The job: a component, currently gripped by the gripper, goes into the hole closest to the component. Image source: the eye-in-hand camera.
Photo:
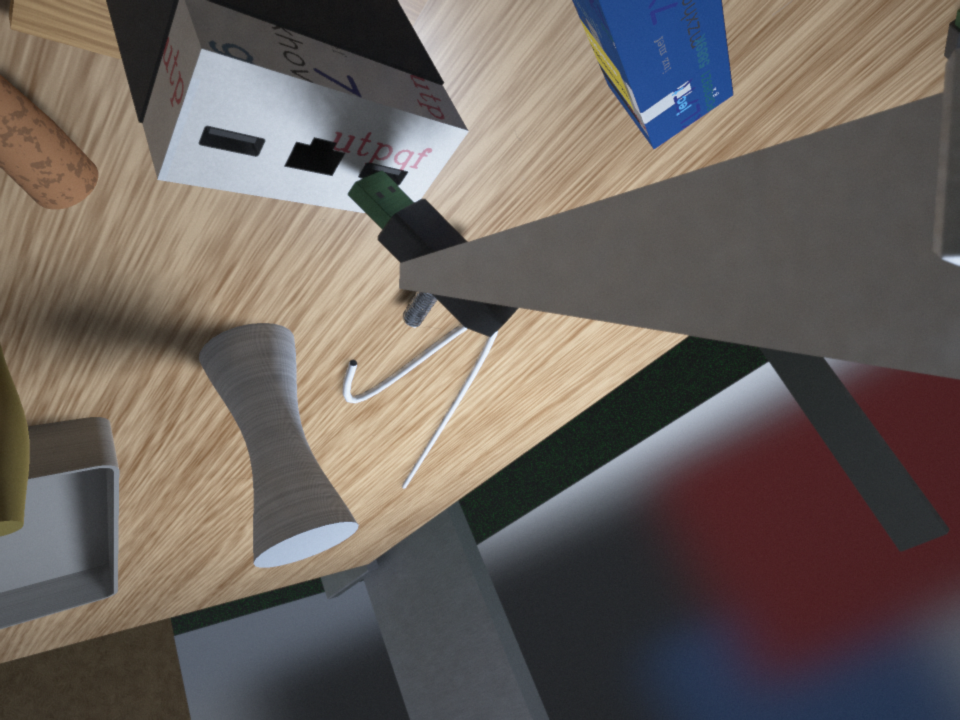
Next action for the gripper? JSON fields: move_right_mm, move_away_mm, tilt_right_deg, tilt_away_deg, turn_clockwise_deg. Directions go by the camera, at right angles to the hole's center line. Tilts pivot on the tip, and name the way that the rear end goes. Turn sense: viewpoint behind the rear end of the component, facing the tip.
{"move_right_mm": 5.0, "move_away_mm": 4.1, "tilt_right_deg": -20, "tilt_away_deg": -26, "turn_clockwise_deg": 0}
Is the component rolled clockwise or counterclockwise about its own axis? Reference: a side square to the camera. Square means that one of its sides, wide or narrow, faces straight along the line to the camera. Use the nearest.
counterclockwise
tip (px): (364,181)
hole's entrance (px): (383,174)
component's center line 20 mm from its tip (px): (423,241)
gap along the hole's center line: 3.3 mm
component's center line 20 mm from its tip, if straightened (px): (393,244)
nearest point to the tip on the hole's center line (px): (388,183)
